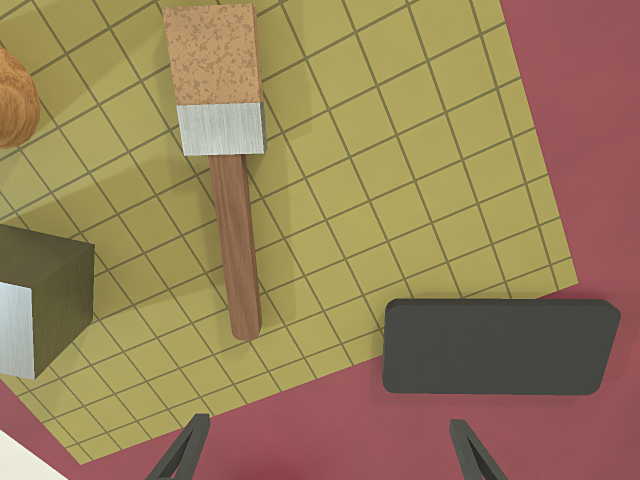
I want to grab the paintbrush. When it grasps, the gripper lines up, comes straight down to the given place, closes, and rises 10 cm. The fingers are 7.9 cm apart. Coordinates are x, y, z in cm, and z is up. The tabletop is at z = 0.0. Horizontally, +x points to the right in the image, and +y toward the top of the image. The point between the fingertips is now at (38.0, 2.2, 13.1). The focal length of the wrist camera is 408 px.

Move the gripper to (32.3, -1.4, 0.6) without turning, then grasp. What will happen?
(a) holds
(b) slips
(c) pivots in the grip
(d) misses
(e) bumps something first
a

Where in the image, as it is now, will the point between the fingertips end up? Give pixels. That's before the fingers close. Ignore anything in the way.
(241, 310)

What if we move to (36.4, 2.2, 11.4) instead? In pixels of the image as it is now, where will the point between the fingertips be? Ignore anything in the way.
(285, 384)

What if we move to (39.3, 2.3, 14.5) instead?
(372, 455)

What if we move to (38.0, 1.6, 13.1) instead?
(328, 436)

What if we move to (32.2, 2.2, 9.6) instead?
(189, 351)

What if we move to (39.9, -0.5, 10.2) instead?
(374, 418)
